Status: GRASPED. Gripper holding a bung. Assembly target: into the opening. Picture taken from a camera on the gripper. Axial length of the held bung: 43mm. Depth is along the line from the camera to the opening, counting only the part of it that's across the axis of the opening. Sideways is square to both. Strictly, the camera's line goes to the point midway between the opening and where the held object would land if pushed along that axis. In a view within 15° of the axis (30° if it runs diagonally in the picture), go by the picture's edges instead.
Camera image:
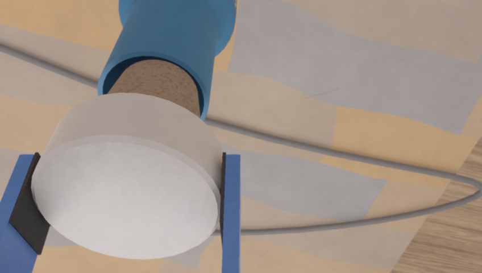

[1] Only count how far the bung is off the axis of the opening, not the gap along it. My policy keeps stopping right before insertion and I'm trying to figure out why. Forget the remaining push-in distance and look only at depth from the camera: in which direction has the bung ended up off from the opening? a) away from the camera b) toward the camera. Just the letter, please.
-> b
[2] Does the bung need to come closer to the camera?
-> No.
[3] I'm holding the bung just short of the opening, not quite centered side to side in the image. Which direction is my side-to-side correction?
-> Leftward.
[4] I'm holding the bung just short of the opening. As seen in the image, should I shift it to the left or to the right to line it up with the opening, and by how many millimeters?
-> To the left, 0.8 mm
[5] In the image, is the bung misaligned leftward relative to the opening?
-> No
